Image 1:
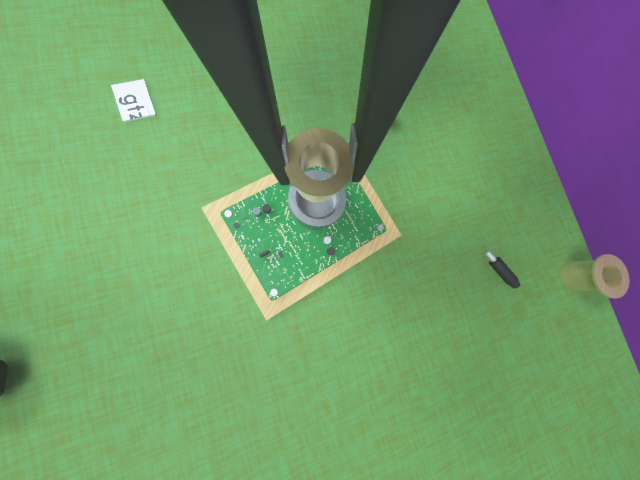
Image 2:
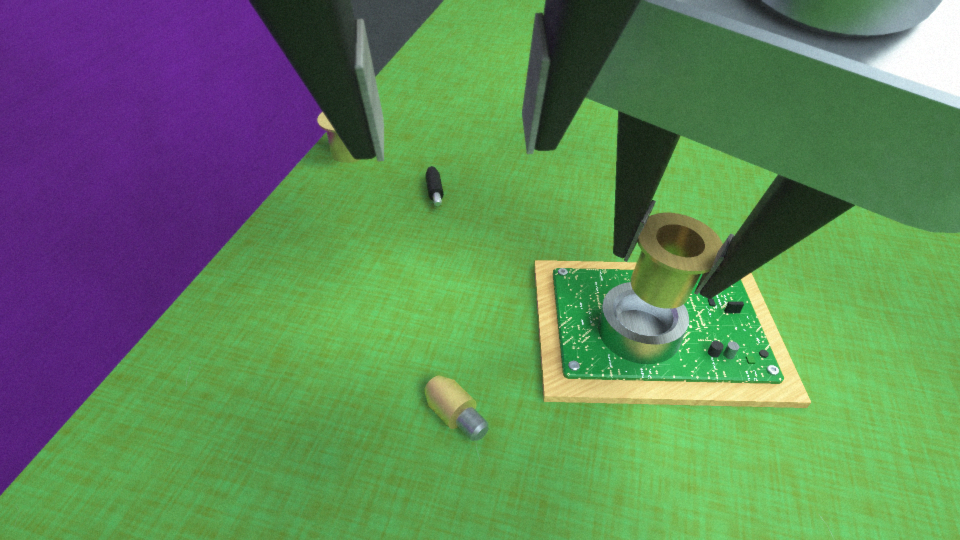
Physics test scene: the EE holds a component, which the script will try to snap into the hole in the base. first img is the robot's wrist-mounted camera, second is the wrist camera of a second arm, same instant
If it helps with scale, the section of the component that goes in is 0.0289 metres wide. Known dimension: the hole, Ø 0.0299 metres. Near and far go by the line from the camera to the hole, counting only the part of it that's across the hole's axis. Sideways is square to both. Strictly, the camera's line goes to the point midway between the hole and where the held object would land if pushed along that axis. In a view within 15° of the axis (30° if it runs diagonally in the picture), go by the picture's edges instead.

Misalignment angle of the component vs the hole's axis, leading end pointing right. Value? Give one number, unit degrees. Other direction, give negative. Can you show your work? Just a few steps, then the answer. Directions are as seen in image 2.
Leading end at (659, 286)
30 mm back along its center line: (679, 241)
If it were straight, that would be at (674, 239)
The difference has a component of 5.2 px right
At about 2.3 px/mm, that's 5.2 / 2.3 = 2.3 mm
Its top leans asin(2.3 / 30) = 4° that way, so its leading end points left
Answer: -4

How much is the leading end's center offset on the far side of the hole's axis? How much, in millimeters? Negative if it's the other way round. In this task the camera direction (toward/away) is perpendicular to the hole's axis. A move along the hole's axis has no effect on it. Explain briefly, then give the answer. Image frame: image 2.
Image 2: leading end at (659, 286), hole at (645, 311)
Image 1: leading end at (317, 181), hole at (317, 197)
Let g be the gap along the axis, d the offset away from image 2's camera, and s the offset to the right in image 2
s ≈ 2.9 mm
In image 2 it looks 13.9 mm out along the axis: 0.71 g + 0.71 d = 13.9
In image 1 it looks 9.6 mm out along the axis: 0.32 g - 0.83 d - 0.46 s = 9.6
Solving: g = 23.6 mm, d = -4.1 mm
Answer: -4.1

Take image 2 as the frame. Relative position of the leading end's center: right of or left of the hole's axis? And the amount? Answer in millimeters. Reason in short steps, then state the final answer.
Leading end at (659, 286), hole at (645, 311)
Gap along the axis ≈ 23.6 mm
Pushed straight in, it lands at (649, 318)
Its miss has a component of 5.8 px right
Scale that way ≈ 1.99 px/mm
Offset = 5.8 / 1.99 = 2.9 mm
Answer: 2.9 mm right

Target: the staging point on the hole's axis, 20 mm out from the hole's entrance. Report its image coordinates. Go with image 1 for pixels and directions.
(321, 188)

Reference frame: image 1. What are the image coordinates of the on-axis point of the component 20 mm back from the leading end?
(318, 169)

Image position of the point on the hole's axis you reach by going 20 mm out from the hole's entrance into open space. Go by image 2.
(653, 284)

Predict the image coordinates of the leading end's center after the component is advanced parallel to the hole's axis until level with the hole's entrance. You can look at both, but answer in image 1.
(313, 192)

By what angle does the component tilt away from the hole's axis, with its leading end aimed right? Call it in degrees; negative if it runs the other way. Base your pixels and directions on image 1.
4

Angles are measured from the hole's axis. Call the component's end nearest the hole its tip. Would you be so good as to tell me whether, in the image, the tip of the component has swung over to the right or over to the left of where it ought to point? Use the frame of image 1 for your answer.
It has swung 4° over to the right.

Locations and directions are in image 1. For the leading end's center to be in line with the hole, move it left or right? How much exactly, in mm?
4.4 mm right

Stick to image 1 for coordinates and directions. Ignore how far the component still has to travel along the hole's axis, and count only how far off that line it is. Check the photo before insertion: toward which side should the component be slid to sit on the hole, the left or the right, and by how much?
The right, 4.4 mm
